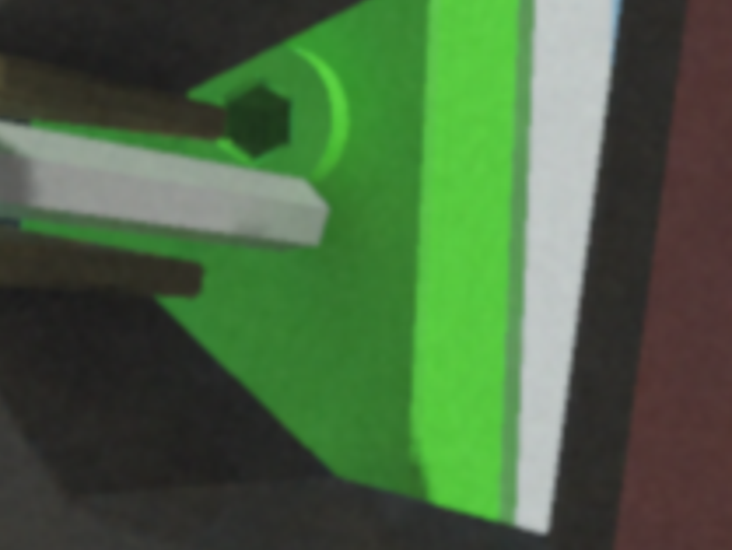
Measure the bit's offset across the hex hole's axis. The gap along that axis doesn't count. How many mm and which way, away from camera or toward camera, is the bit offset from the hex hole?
5.5 mm toward the camera.
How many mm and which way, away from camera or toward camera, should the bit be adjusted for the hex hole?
5.5 mm away from the camera.
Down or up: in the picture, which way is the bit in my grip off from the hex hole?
down
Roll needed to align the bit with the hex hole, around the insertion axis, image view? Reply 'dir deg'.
ccw 15
